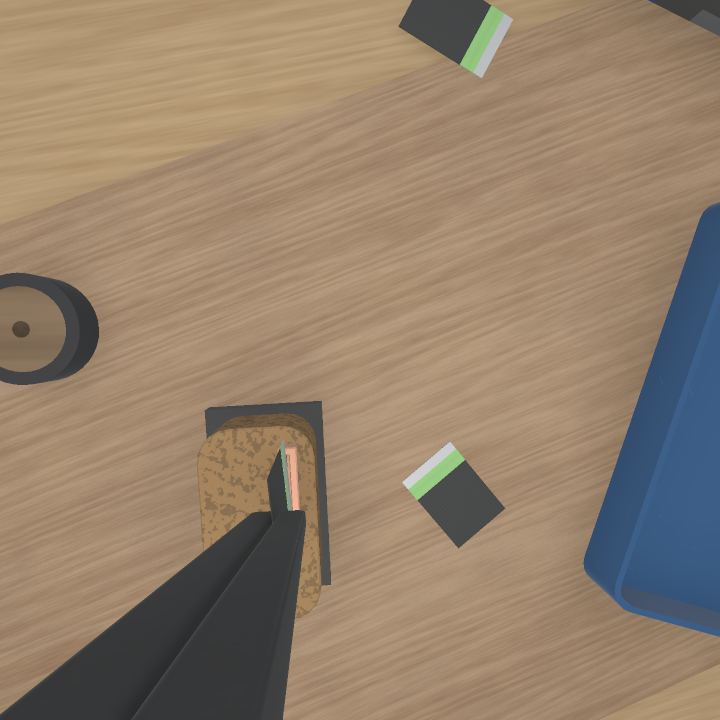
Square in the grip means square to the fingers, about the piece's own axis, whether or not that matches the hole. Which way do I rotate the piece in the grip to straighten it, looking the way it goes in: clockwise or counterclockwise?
clockwise
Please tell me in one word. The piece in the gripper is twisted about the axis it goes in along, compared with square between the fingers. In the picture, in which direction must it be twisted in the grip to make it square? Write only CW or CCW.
CW
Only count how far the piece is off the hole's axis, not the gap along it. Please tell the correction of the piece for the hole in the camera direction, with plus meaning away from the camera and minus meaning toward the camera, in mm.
+5 mm
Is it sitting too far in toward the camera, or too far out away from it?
Too far in toward the camera
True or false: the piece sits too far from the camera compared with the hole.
False
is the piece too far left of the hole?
yes
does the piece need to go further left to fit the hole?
no
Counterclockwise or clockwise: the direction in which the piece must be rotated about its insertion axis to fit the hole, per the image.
clockwise
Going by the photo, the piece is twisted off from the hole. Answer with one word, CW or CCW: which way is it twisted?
CCW
